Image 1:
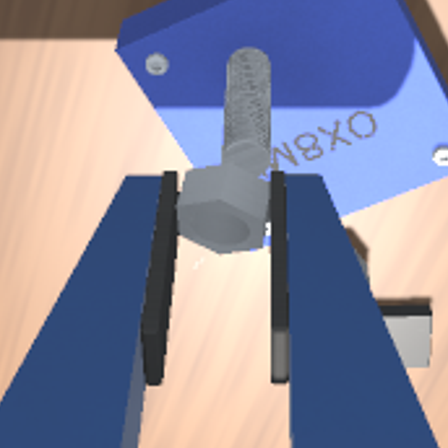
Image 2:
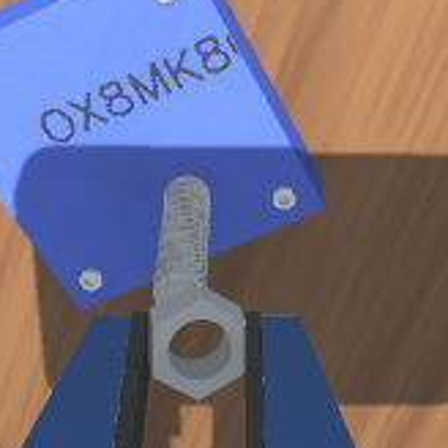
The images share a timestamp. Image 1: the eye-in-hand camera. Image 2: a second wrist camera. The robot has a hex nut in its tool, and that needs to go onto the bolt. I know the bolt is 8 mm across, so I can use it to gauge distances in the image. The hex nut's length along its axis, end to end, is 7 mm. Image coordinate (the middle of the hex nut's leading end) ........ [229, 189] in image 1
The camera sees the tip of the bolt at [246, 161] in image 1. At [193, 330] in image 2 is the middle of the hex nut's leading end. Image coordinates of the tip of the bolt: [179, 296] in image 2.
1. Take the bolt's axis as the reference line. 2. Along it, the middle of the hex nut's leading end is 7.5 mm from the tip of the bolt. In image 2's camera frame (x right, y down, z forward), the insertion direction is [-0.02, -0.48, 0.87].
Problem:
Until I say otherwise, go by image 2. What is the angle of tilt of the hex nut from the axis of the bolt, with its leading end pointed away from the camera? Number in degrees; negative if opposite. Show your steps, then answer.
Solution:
Leading end at [193, 330]
10 mm back along its center line: [203, 359]
If it were straight, that would be at [190, 378]
The difference has a component of 16.7 px closer to the camera
At about 5.75 px/mm, that's 16.7 / 5.75 = 2.9 mm
Its rear end leans asin(2.9 / 10) = 17° that way, so its leading end points farther from the camera
So: +17
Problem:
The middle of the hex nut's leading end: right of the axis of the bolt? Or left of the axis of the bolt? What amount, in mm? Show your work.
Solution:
Leading end at [193, 330], bolt at [179, 296]
Gap along the axis ≈ 7.5 mm
Pushed straight on, it lands at [195, 298]
Its miss has a component of 16.5 px right
Scale that way ≈ 6.75 px/mm
Offset = 16.5 / 6.75 = 2.4 mm
So: 2.4 mm right
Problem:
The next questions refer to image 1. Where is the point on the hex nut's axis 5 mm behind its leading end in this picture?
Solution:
[222, 217]
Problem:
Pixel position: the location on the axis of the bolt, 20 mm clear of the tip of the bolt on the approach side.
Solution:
[243, 248]
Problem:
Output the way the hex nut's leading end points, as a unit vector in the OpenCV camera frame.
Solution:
[0.15, -0.70, 0.70]
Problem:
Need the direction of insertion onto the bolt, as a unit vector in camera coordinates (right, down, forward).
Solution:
[-0.02, -0.48, 0.88]
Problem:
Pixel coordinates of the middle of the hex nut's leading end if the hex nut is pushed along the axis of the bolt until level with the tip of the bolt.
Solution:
[230, 159]
